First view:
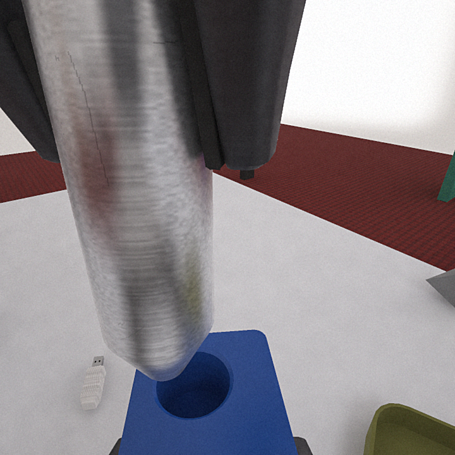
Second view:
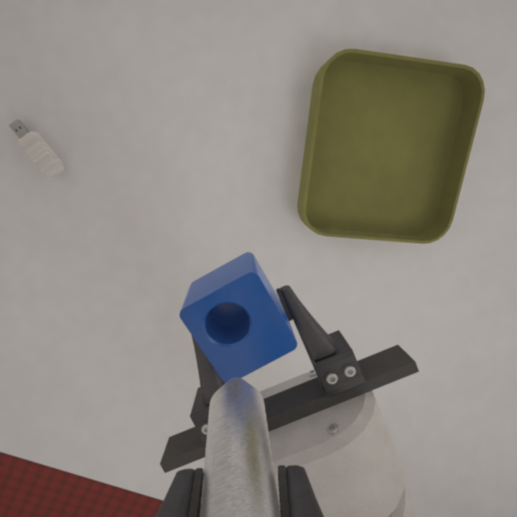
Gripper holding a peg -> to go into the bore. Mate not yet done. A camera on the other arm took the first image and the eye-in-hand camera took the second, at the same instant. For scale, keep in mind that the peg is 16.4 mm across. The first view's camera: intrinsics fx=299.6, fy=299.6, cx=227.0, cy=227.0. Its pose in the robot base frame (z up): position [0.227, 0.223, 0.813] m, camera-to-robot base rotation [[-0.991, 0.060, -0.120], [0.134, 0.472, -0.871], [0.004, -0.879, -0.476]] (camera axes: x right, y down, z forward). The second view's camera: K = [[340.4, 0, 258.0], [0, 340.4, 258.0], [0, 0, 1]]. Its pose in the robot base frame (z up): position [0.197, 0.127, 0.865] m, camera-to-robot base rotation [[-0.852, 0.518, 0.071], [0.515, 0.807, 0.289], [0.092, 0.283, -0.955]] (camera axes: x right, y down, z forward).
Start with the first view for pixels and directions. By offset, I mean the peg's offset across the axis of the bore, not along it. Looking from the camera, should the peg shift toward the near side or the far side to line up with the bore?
Far side

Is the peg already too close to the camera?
Yes

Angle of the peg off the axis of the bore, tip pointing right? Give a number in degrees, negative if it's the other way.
-1

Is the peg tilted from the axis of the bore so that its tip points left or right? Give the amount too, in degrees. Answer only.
Left, 1 deg

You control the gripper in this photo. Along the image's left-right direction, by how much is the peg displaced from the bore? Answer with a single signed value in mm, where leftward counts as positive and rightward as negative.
+4.9 mm

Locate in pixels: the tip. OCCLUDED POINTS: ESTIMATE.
(165, 362)

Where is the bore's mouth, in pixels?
(193, 378)

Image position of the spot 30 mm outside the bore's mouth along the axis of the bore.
(184, 271)

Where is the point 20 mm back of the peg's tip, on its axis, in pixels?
(153, 258)

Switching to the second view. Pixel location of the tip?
(236, 386)

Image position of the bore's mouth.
(227, 324)

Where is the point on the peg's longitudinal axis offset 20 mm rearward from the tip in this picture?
(237, 431)

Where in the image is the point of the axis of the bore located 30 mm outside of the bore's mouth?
(225, 370)

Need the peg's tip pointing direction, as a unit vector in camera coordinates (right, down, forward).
[-0.08, -0.25, 0.97]

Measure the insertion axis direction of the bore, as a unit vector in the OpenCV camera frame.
[-0.07, -0.25, 0.96]

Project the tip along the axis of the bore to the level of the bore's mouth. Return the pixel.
(236, 353)

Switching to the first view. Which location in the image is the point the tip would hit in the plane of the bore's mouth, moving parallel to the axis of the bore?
(175, 435)
